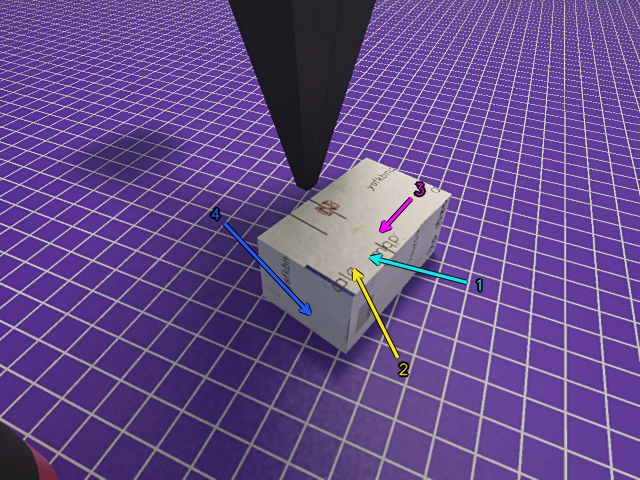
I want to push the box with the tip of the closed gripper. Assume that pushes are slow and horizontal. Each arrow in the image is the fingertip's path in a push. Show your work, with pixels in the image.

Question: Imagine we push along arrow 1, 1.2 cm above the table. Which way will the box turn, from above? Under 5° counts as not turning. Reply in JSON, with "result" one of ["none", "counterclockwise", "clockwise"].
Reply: Center of mass: (357, 245)
Path: (465, 282) to (371, 257)
The line of the push goes through the center of mass.
That leaves almost no lever to turn it.
Answer: {"result": "none"}
